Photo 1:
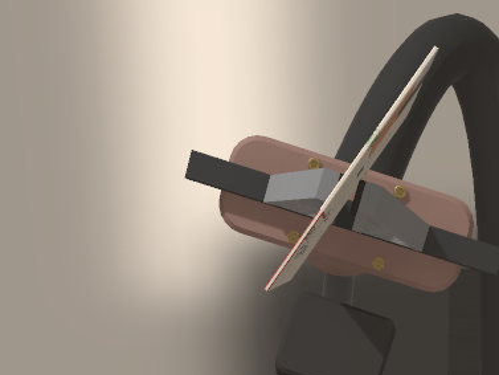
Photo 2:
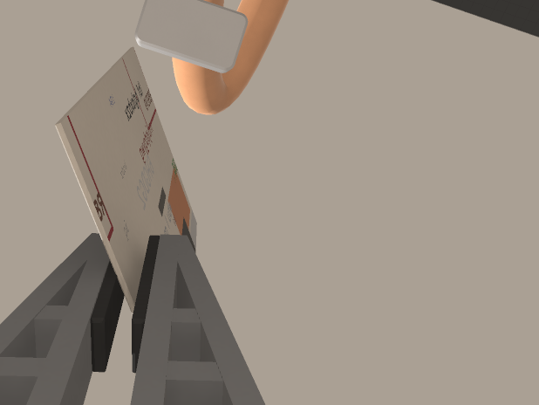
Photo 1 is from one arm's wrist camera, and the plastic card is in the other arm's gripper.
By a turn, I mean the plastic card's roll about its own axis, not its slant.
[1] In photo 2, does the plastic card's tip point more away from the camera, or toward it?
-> away

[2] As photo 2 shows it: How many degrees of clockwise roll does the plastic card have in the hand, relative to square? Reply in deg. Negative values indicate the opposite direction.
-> -20
